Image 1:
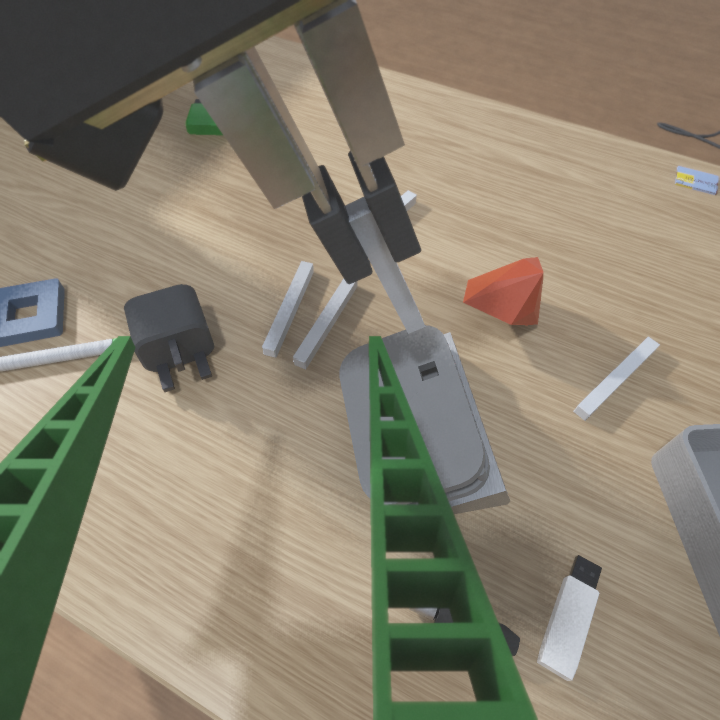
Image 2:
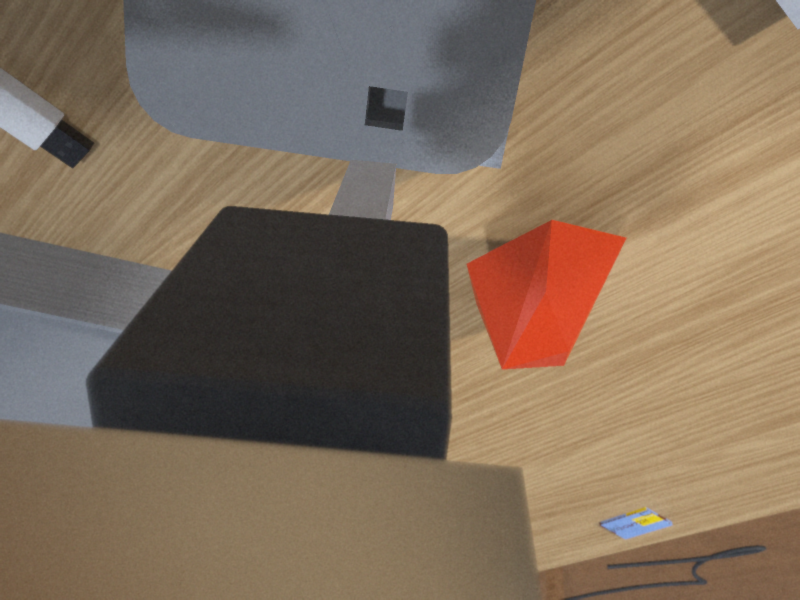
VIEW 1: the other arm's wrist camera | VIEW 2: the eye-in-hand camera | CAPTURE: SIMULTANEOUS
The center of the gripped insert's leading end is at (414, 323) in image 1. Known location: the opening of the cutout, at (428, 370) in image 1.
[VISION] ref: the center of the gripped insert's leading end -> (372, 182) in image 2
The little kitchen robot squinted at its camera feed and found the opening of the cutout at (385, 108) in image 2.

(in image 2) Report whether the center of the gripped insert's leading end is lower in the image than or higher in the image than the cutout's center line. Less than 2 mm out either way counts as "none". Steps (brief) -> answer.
Tip at (372, 182), cutout at (385, 108)
Gap along the axis ≈ 43.1 mm
Pushed straight in, it lands at (388, 126)
Its miss has a component of 18.2 px toward the bottom of the picture
Scale that way ≈ 4.22 px/mm
Offset = 18.2 / 4.22 = 4.3 mm
Answer: lower
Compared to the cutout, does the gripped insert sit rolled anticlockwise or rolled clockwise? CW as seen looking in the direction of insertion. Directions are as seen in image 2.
anticlockwise
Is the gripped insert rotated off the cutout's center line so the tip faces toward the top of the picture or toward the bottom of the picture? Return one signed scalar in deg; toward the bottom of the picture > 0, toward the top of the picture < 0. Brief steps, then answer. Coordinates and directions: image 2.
Tip at (372, 182)
10 mm back along its center line: (367, 200)
If it were straight, that would be at (367, 200)
The difference has a component of 0.0 px toward the bottom of the picture
At about 5.5 px/mm, that's 0.0 / 5.5 = 0.0 mm
Its rear end leans asin(0.0 / 10) = 0° that way
Answer: 0
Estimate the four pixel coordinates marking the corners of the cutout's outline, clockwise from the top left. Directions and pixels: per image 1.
(417, 366), (434, 360), (439, 375), (422, 381)
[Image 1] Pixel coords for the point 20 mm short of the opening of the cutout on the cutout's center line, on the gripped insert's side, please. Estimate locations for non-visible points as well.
(418, 352)
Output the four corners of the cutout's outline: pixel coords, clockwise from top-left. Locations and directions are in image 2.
(368, 86), (407, 91), (402, 130), (364, 125)
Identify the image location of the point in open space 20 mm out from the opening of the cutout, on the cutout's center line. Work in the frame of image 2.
(379, 129)
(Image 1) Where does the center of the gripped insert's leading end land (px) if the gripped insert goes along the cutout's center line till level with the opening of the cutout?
(435, 366)
